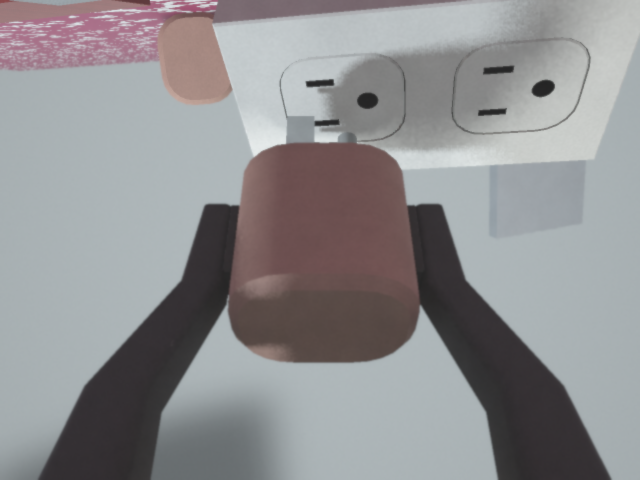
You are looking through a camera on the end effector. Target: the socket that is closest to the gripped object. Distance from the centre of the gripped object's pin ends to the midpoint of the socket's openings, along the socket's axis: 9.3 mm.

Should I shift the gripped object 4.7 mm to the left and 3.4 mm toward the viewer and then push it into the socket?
Not yet. That move goes the wrong way. Swing the gripped object's tail end 2 degrees to the left and 4 degrees away from the viewer, pivoting on its tip. Twist it 7 degrees anticlockwise, as seen from its tail end. Shift the gripped object 4.7 mm to the right and 3.4 mm toward the viewer. Then guide it straight in.
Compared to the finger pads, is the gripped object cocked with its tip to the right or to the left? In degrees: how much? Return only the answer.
0 degrees
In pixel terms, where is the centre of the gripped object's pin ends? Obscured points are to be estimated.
(322, 138)
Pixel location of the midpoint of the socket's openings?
(343, 102)
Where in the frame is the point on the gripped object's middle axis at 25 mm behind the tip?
(323, 215)
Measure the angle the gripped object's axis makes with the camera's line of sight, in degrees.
40 degrees
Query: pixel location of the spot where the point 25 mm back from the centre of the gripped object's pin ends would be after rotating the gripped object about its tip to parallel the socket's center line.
(318, 220)
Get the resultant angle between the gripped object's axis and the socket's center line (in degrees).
5 degrees
